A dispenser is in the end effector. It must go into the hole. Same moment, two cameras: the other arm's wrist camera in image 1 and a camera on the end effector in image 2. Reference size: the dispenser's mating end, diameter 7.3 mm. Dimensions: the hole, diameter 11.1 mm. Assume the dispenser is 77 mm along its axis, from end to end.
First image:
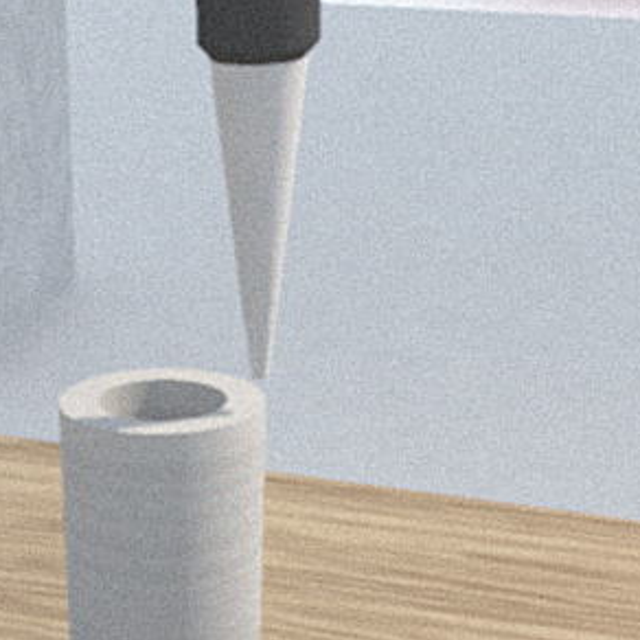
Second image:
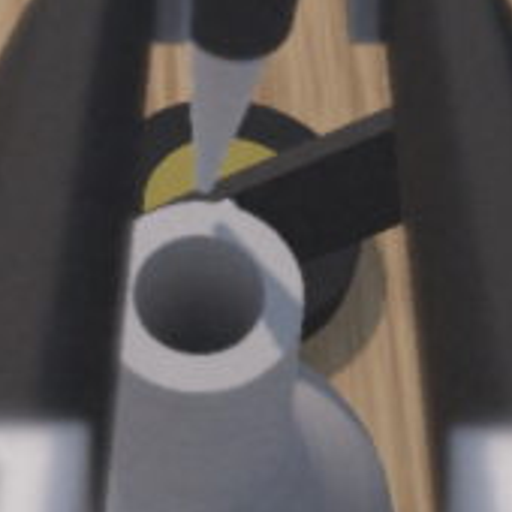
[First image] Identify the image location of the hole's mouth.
(162, 399)
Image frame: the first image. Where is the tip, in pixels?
(259, 375)
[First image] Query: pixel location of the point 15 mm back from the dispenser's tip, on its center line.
(258, 188)
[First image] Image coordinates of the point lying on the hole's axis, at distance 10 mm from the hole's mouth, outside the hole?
(160, 280)
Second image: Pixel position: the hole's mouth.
(198, 294)
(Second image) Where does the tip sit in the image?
(203, 185)
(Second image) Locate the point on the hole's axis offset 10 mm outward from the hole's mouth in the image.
(200, 234)
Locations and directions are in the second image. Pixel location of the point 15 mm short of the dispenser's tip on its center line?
(221, 88)
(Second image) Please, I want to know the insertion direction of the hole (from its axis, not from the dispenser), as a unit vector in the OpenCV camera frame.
[-0.01, 0.65, 0.76]
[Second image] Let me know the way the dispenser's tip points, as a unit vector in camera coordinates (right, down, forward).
[-0.09, 0.65, 0.76]
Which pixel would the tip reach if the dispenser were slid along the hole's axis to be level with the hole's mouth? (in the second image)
(203, 203)
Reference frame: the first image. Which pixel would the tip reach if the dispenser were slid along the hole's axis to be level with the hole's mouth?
(259, 410)
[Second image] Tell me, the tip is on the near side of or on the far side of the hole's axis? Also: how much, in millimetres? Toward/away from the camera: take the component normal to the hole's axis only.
8.7 mm to the far side
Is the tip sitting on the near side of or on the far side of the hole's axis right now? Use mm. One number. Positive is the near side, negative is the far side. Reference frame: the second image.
-8.7
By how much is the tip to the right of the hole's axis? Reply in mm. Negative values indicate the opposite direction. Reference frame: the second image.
0.2
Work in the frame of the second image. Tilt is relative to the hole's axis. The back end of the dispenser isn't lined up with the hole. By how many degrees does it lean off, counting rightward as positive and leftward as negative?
+5°
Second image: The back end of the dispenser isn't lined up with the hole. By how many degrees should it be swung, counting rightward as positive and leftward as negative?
-5°
